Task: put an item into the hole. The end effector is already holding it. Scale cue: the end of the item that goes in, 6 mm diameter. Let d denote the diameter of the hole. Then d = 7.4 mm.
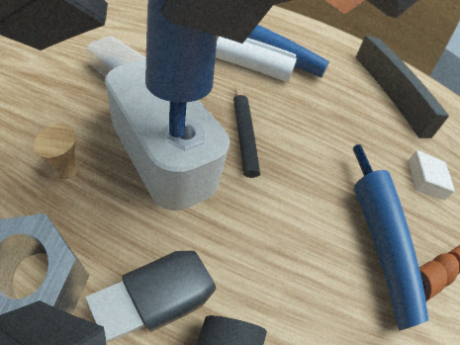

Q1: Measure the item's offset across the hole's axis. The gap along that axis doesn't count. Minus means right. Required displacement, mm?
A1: -3.3 mm
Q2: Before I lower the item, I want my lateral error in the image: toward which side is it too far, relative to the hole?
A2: The left.
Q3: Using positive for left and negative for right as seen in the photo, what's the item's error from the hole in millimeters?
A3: +3.3 mm
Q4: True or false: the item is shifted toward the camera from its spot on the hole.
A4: True
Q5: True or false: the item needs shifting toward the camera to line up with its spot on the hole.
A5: False
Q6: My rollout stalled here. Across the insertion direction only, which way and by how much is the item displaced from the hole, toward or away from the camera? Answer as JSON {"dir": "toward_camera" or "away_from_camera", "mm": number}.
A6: {"dir": "toward_camera", "mm": 1.5}
